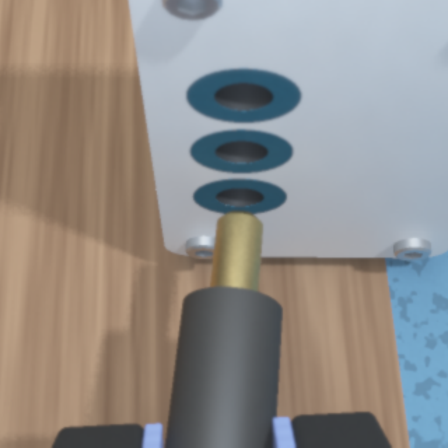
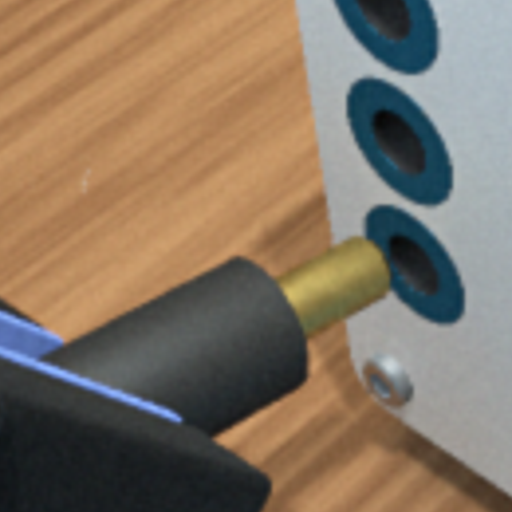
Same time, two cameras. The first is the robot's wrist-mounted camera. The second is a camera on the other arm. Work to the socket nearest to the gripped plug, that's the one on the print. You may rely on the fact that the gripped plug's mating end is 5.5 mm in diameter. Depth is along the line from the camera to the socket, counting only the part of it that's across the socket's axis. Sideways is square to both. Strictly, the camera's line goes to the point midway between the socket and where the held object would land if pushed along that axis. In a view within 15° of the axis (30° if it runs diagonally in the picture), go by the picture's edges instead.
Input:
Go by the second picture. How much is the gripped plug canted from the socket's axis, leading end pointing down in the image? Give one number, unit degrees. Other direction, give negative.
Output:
8
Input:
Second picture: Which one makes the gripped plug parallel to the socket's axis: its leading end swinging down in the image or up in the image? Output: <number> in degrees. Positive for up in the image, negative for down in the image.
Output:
8
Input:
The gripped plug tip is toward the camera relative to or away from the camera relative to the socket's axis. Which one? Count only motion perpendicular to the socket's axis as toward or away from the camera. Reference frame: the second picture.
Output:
toward
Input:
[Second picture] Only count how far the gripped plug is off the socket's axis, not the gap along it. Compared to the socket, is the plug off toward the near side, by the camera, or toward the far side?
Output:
Toward the near side, 2.5 mm.
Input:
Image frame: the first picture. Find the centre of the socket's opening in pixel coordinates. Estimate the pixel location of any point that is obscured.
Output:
(239, 197)
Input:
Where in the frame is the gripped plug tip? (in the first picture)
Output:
(240, 218)
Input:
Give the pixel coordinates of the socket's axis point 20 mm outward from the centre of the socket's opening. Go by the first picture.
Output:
(239, 365)
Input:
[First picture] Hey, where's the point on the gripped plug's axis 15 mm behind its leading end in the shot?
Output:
(229, 343)
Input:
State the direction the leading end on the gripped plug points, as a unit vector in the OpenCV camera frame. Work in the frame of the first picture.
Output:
[0.08, -0.78, 0.62]
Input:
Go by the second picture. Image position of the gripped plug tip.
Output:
(375, 262)
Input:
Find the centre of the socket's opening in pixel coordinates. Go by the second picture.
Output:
(413, 264)
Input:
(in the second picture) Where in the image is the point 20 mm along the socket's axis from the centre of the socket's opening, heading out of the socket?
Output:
(229, 408)
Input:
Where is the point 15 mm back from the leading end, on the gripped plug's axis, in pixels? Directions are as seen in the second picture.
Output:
(221, 347)
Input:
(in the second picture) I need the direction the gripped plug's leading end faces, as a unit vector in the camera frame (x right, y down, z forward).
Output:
[0.75, -0.36, 0.56]
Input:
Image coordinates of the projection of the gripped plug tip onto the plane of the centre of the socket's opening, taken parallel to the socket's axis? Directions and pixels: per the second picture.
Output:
(410, 236)
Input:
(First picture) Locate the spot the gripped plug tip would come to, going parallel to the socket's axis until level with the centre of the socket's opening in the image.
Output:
(240, 186)
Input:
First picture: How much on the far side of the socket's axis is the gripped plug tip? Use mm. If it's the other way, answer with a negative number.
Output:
-3.2
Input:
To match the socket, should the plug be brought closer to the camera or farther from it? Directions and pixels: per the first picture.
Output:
Farther
